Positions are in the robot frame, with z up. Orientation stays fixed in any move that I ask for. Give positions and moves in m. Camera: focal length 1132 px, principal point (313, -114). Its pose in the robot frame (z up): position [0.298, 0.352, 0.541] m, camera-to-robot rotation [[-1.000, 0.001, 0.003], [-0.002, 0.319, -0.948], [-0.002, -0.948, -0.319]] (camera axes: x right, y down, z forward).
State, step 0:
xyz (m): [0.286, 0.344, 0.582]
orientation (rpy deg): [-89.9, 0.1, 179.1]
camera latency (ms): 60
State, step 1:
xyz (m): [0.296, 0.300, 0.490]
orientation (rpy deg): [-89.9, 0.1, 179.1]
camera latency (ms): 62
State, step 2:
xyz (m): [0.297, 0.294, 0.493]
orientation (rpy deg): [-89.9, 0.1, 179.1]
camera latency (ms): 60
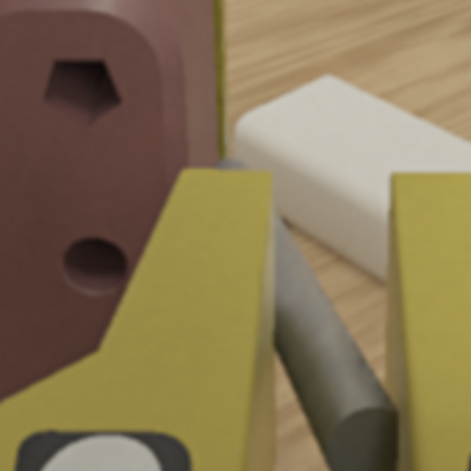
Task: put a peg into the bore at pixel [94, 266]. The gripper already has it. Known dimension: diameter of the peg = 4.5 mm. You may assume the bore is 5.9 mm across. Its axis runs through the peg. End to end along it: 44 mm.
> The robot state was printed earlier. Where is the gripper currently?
[0.297, 0.294, 0.493]

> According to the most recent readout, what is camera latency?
60 ms

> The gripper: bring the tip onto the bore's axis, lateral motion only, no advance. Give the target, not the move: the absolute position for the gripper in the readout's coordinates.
[0.310, 0.294, 0.483]

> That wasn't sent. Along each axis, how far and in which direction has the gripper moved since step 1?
[0.001, -0.006, 0.003]
